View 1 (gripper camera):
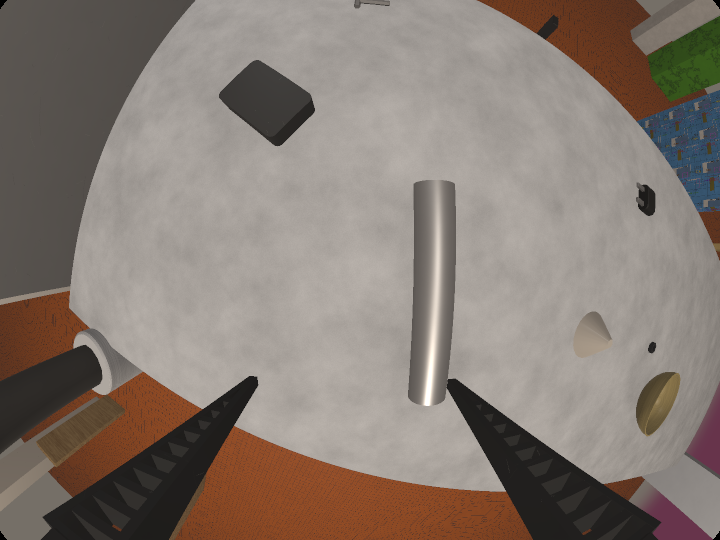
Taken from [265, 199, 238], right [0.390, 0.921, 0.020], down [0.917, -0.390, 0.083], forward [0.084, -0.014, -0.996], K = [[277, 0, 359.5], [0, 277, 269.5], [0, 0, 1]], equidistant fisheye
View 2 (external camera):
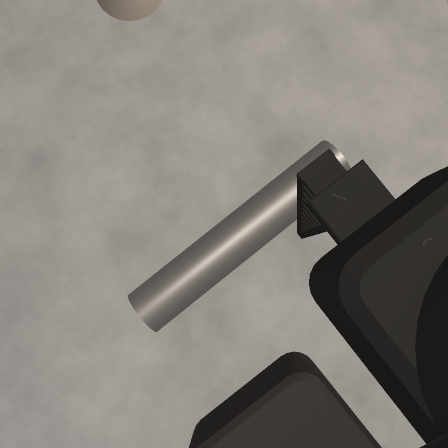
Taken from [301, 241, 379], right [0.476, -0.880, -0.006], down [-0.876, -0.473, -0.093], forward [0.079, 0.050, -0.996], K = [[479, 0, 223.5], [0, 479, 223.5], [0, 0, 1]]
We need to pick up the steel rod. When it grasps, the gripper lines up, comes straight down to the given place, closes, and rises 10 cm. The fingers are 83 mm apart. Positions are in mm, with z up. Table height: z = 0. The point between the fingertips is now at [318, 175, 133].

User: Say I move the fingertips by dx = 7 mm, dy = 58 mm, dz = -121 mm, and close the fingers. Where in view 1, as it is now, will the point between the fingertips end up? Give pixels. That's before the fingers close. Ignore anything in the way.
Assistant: [420, 297]

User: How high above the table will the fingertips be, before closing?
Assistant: 12 mm

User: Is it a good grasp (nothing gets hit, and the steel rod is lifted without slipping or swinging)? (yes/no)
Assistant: yes

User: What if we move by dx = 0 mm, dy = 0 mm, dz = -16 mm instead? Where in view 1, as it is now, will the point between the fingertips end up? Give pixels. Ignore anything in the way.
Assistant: [352, 370]

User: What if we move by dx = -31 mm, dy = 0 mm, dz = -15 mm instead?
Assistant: [325, 313]

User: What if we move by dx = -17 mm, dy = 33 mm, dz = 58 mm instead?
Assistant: [464, 394]

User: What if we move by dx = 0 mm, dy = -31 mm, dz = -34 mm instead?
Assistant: [301, 375]
